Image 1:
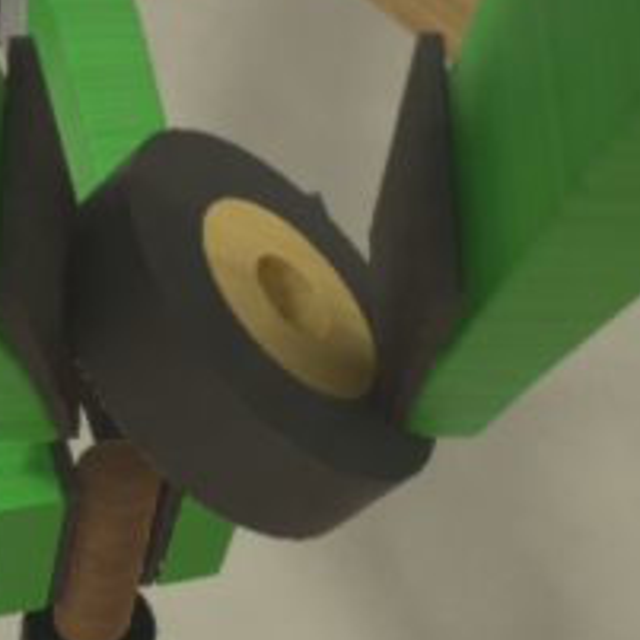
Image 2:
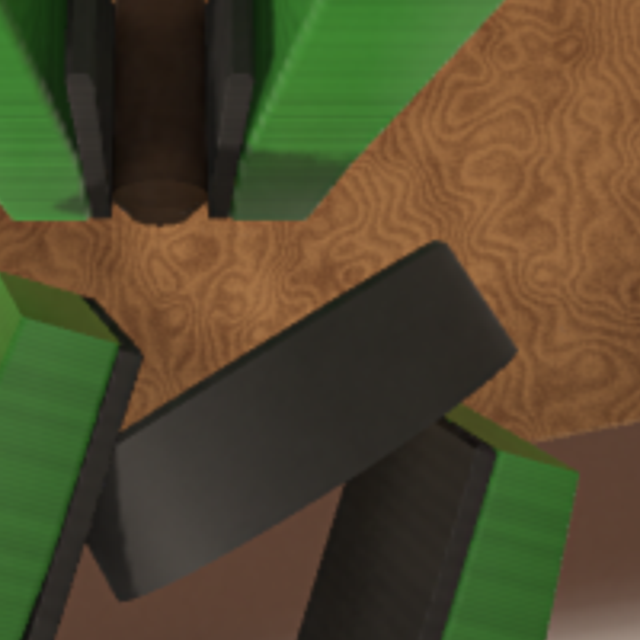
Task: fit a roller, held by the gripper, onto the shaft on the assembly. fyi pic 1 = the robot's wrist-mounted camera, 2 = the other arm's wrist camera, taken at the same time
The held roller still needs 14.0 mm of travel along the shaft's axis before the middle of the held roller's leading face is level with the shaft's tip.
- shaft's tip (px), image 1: (121, 460)
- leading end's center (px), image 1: (212, 361)
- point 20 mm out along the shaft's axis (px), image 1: (145, 330)
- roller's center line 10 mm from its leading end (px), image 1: (278, 307)
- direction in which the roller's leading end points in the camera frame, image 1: [-0.68, 0.56, 0.47]
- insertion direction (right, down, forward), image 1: [-0.18, 0.72, 0.67]
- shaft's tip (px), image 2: (160, 217)
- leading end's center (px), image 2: (248, 356)
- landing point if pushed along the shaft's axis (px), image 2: (243, 216)
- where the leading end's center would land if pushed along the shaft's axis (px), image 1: (191, 448)
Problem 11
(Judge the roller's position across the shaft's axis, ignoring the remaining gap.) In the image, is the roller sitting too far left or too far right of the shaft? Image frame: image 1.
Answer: Right
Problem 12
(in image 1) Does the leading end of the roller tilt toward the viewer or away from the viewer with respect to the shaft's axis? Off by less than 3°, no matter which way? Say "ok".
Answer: toward
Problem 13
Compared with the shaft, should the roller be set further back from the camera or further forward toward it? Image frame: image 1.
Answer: Further forward
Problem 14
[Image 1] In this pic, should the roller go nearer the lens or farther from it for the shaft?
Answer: Nearer
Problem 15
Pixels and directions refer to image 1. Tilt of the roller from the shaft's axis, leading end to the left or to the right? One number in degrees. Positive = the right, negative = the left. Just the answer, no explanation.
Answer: -32
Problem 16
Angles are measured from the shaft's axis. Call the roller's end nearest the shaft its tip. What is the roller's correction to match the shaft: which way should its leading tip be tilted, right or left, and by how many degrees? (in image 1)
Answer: Right, 32 degrees
